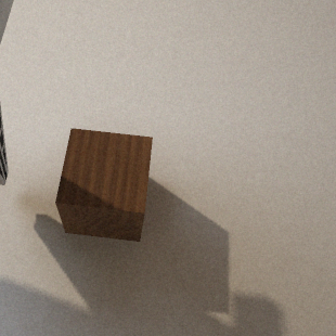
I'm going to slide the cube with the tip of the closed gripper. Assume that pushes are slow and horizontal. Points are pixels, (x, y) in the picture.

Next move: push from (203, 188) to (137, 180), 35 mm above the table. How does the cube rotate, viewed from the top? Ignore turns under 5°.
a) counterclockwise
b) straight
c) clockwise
b
